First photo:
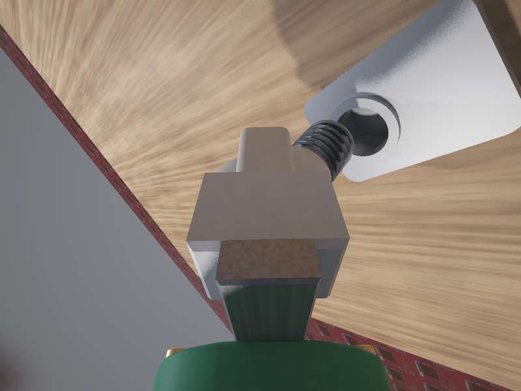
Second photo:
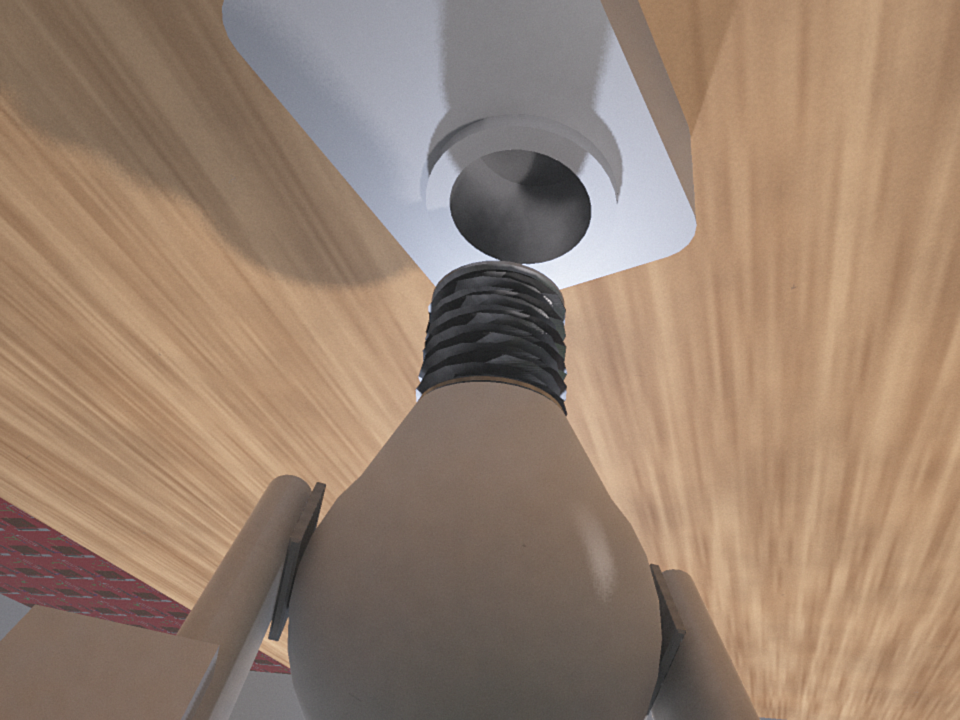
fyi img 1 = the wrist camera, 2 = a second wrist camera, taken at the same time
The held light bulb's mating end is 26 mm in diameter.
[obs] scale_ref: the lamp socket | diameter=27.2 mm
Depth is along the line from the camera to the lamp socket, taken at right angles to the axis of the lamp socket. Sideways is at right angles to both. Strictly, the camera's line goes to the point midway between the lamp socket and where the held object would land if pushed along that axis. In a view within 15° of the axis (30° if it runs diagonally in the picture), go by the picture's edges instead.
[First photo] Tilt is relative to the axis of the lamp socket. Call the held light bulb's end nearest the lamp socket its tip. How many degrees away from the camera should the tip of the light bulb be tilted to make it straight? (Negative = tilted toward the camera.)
6°

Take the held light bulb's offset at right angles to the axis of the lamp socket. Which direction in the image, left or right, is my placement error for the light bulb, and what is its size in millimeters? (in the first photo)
Left, 8.9 mm

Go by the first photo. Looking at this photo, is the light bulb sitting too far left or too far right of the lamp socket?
It's sitting too far left.

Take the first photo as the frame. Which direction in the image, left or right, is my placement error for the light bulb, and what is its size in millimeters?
Left, 8.9 mm

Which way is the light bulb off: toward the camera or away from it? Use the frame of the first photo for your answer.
Away from the camera, 4.3 mm.
